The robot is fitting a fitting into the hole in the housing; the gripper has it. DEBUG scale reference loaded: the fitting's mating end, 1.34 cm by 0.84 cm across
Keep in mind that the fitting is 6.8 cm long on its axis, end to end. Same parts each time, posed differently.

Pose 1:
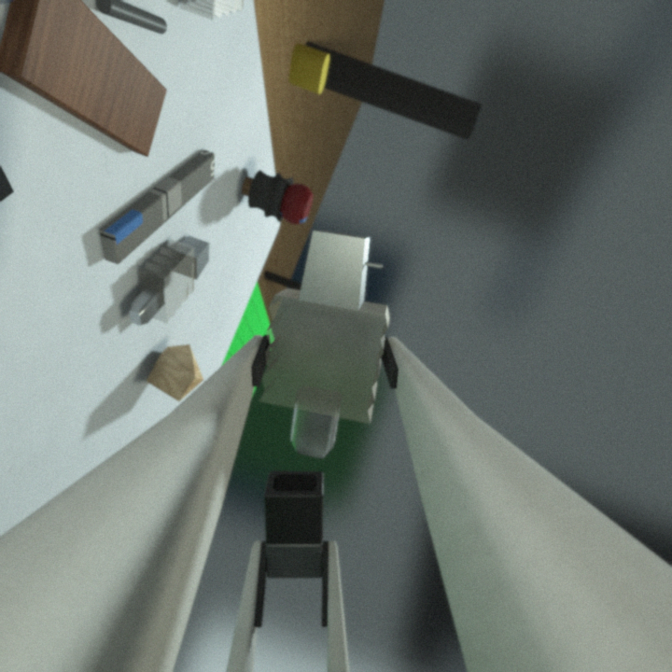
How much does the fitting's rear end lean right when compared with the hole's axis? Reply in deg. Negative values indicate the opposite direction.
7

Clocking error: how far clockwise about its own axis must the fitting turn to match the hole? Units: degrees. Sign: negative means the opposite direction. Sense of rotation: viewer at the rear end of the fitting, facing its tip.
-10

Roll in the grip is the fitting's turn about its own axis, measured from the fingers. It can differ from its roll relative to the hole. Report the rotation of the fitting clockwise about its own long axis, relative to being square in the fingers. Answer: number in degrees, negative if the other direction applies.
10

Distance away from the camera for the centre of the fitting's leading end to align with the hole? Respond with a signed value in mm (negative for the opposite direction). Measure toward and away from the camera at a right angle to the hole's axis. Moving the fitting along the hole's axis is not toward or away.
-1.8

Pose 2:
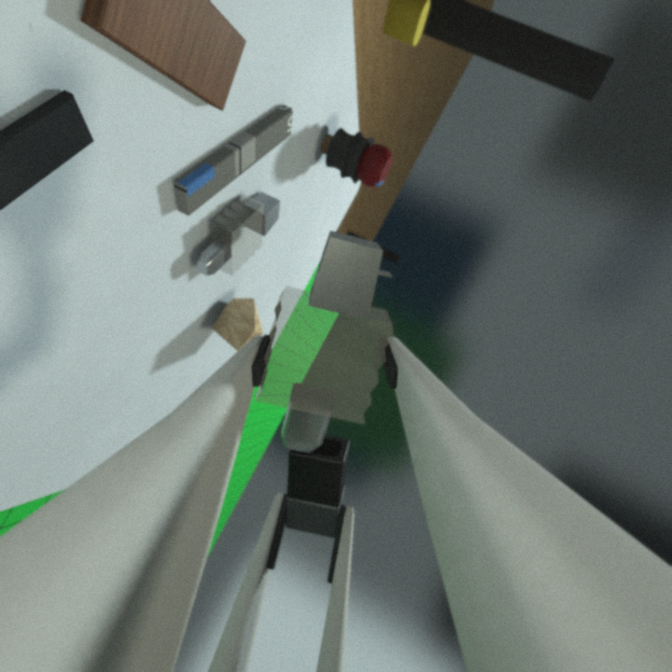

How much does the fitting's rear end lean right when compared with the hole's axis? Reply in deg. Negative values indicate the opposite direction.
10

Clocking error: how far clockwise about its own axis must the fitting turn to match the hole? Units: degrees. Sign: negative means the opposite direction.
12

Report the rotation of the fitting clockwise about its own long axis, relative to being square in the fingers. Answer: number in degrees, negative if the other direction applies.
0

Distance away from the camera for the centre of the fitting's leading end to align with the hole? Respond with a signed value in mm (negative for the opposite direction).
1.8

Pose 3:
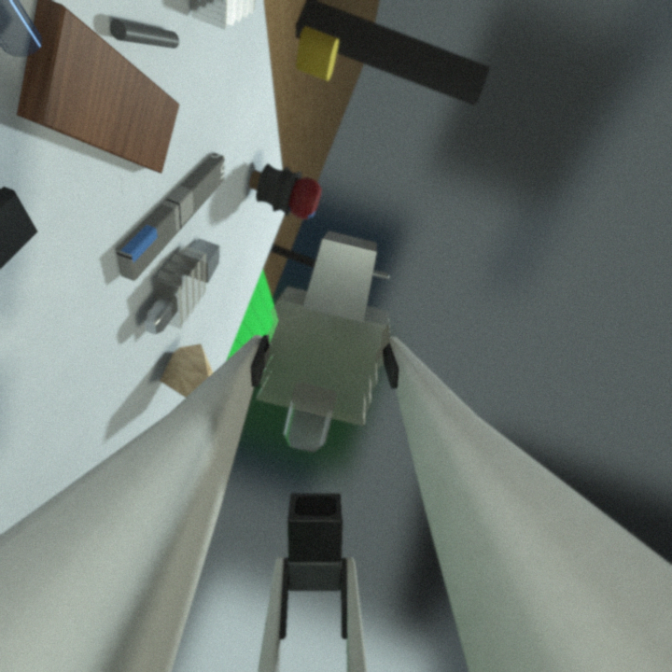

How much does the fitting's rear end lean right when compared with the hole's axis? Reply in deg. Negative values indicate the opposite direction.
11

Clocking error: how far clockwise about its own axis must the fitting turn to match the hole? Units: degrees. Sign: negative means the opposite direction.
-6

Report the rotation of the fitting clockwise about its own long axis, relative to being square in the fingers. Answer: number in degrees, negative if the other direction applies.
7

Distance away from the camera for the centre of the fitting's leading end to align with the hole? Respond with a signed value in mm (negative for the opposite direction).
-4.5

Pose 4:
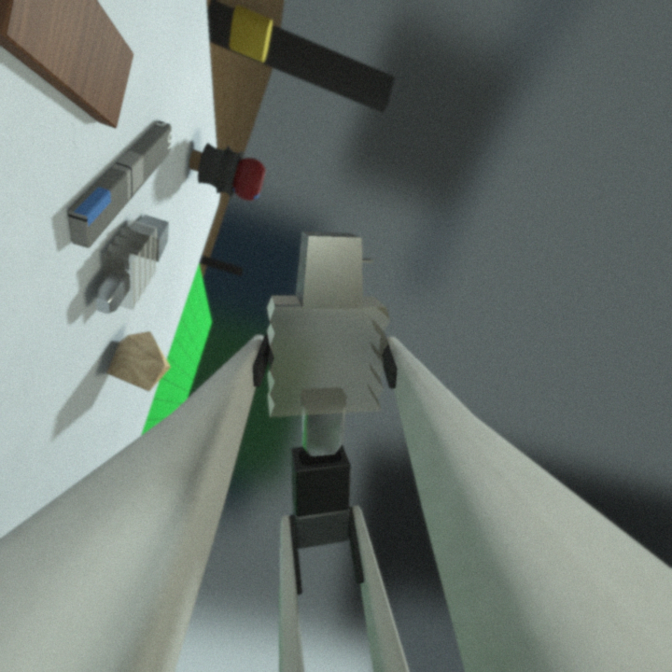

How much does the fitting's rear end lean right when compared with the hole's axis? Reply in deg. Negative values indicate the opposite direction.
2

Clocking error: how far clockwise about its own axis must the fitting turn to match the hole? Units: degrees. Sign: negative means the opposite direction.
-1

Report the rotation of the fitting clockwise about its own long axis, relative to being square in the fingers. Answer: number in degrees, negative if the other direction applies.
-10

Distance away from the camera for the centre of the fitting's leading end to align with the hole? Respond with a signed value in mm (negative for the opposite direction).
2.9

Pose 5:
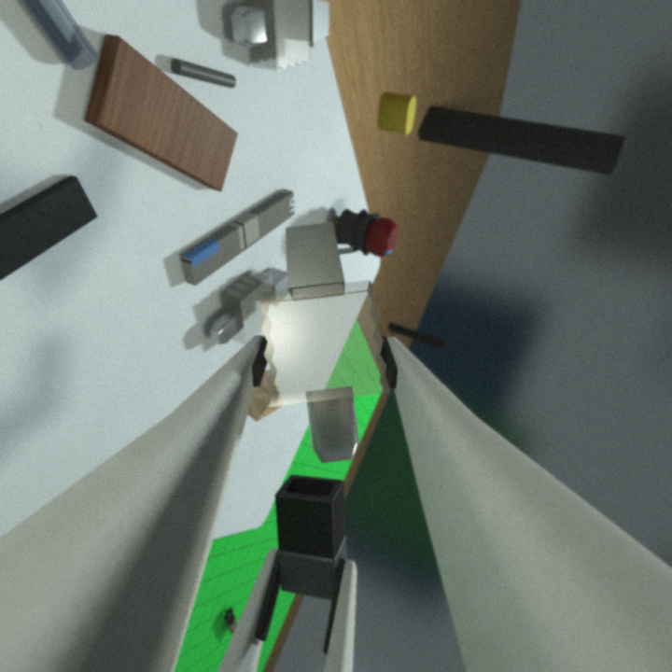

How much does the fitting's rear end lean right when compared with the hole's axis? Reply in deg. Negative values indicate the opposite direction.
-4

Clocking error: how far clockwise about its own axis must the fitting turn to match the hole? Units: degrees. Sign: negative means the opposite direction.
17

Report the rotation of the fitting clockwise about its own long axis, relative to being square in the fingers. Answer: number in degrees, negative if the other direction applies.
2

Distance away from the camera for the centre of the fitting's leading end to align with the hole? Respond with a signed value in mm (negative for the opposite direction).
7.4

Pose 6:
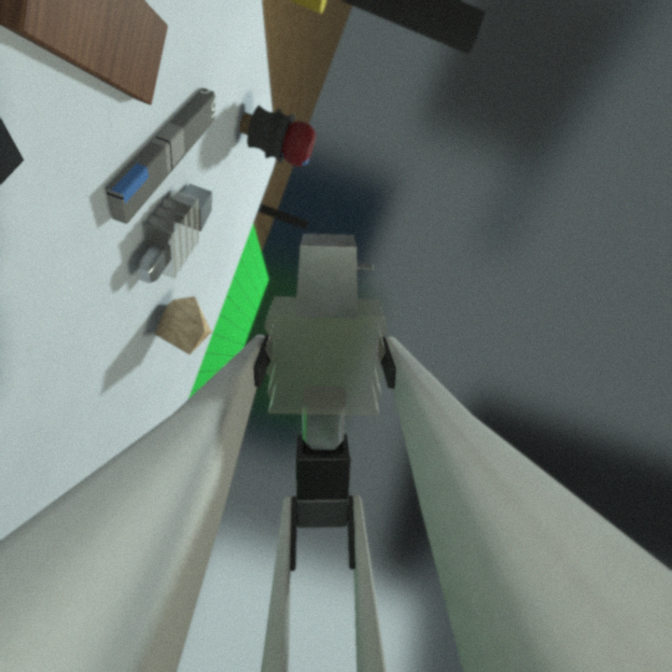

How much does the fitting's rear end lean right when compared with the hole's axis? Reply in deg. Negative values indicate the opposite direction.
0

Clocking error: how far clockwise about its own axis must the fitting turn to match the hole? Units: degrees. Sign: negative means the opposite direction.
-2

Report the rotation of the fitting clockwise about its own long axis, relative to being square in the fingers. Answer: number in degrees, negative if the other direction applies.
0

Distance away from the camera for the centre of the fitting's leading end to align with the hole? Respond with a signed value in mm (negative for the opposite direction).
2.1

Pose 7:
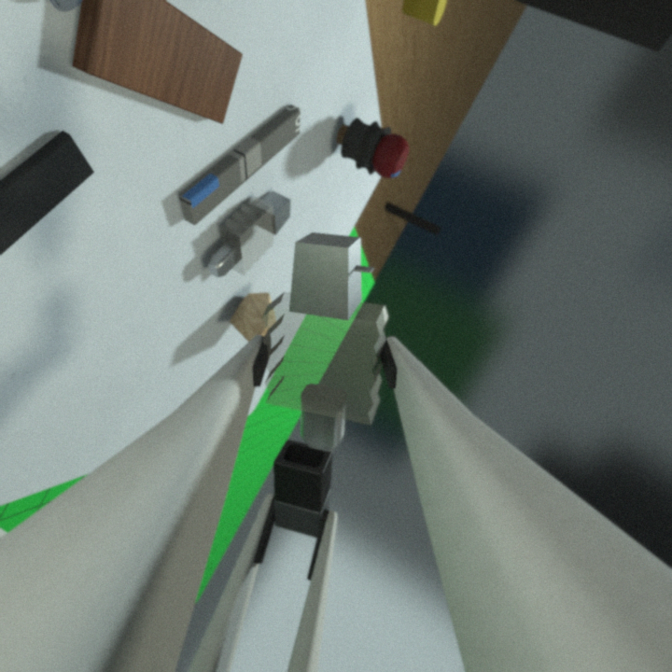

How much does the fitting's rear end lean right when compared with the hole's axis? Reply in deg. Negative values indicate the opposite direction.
-1

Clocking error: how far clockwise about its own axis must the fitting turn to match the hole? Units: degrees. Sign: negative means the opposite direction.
0

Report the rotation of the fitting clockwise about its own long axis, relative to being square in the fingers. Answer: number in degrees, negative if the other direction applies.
17

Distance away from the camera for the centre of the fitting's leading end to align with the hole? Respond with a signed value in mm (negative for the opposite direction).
5.7

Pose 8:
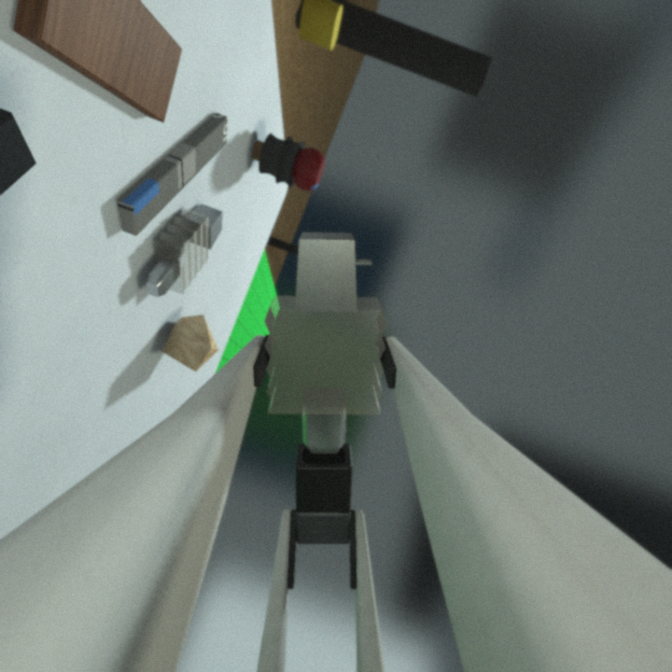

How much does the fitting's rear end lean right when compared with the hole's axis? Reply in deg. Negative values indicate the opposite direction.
0

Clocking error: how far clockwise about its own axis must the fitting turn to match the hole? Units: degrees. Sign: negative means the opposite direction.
0

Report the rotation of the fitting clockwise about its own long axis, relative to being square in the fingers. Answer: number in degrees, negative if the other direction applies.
0

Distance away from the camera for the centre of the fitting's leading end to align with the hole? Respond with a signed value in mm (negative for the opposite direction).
0.0
